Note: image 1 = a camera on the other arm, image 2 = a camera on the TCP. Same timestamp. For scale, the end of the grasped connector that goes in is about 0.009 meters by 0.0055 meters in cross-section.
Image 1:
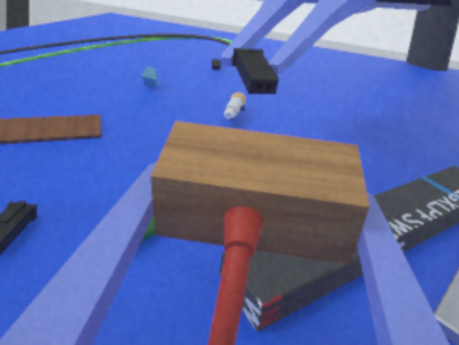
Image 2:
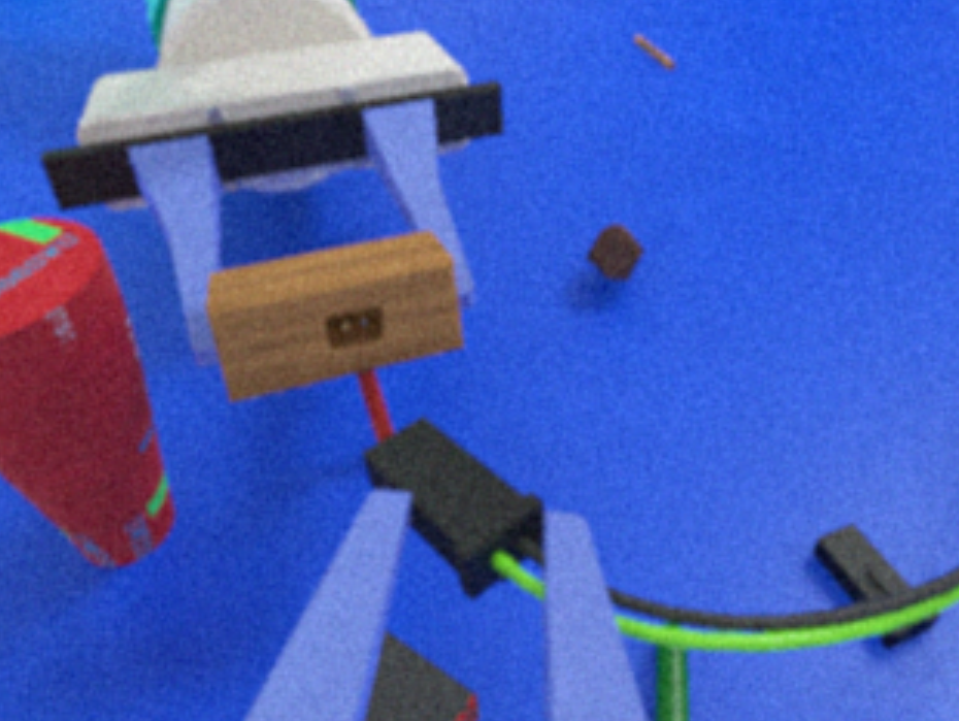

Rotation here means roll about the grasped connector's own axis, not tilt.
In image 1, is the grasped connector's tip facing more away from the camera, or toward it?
toward
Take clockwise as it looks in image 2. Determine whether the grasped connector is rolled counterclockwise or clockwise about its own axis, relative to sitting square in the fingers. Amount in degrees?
counterclockwise, 16°
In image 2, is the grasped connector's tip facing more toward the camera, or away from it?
away
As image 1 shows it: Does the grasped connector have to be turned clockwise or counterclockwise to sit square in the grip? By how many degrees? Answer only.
counterclockwise, 16°
